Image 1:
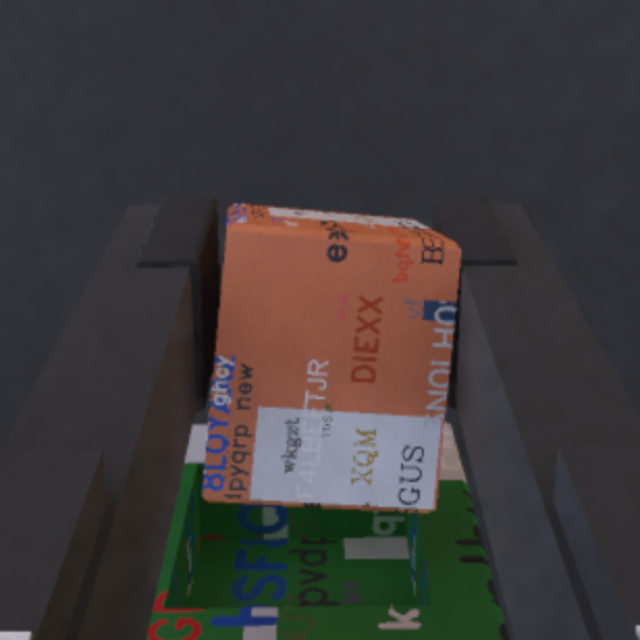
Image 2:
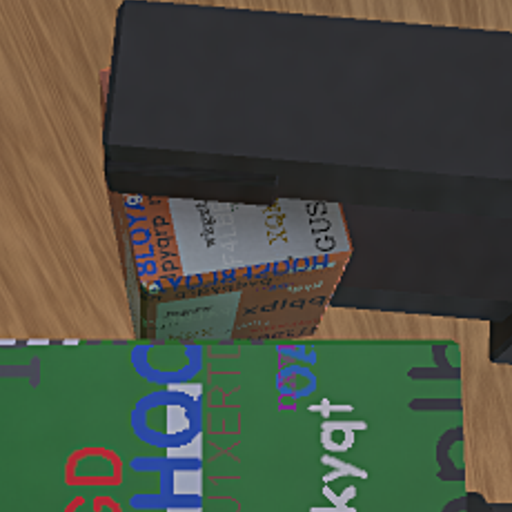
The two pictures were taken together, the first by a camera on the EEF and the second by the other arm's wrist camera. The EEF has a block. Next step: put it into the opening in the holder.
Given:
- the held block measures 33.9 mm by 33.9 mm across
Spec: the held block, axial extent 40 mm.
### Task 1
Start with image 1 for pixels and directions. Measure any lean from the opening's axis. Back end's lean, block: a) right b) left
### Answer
a
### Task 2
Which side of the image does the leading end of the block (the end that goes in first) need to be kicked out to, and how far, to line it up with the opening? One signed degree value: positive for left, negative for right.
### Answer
-6.1°
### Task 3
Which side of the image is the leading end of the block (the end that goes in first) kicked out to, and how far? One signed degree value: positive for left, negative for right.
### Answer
6.1°
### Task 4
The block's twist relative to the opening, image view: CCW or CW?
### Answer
CCW
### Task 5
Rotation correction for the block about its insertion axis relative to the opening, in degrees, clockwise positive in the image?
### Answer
+4.7
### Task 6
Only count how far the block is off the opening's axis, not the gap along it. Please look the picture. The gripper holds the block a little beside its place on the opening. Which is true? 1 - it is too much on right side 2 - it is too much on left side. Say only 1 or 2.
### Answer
1
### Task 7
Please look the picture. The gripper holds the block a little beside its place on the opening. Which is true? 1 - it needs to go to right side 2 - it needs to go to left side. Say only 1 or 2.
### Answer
2
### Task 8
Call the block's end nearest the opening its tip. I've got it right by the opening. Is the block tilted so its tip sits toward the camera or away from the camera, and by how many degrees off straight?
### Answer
Tip toward the camera, 11.2°
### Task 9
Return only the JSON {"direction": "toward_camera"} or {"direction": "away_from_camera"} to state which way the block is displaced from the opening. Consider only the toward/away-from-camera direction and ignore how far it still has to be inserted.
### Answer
{"direction": "toward_camera"}
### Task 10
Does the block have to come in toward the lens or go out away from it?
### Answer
out
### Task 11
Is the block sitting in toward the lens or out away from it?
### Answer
in
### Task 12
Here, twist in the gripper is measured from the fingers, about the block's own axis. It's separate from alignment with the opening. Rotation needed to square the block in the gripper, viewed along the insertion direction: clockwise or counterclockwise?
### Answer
Clockwise
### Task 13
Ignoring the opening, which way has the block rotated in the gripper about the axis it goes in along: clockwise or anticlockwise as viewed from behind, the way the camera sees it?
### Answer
anticlockwise
